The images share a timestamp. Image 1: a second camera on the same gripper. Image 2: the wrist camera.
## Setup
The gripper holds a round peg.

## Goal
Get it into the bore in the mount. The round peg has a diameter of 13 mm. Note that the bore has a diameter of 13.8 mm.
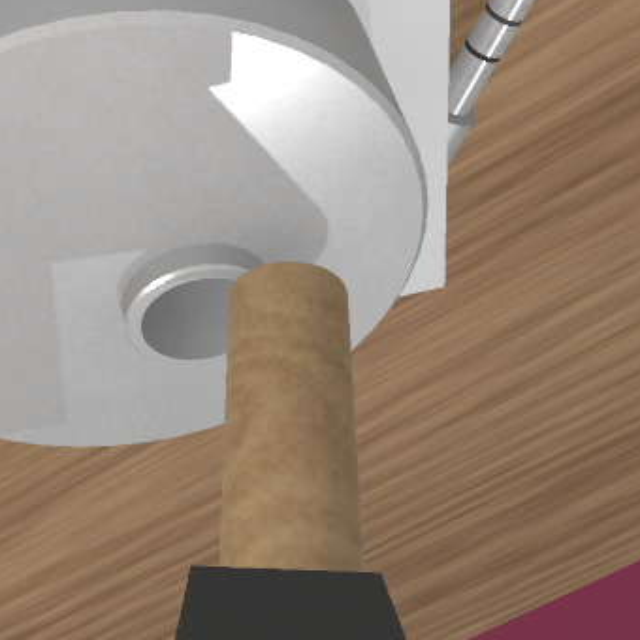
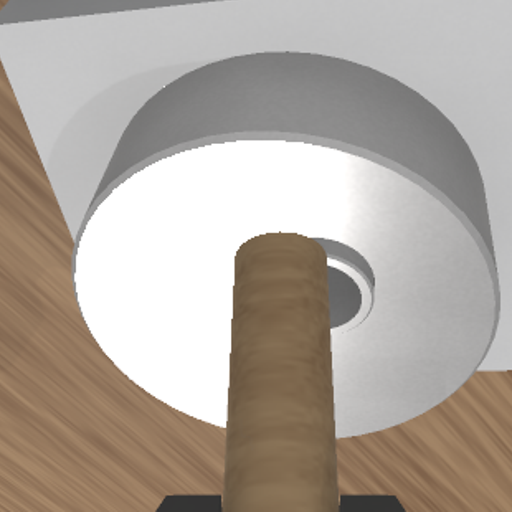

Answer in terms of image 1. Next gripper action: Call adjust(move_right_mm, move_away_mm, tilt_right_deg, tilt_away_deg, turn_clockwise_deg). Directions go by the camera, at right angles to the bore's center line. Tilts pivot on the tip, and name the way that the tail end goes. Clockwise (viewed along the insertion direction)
adjust(-9.8, 3.0, 12, -4, 0)
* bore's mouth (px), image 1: (202, 320)
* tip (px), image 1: (288, 297)
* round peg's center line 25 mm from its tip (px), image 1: (291, 522)
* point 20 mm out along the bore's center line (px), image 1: (231, 479)
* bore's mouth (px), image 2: (315, 297)
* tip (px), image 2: (280, 260)
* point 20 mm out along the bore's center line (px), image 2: (303, 412)
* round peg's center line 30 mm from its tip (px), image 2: (280, 477)
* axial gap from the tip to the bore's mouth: 2.0 mm
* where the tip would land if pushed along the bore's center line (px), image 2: (282, 250)
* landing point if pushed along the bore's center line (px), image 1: (284, 283)
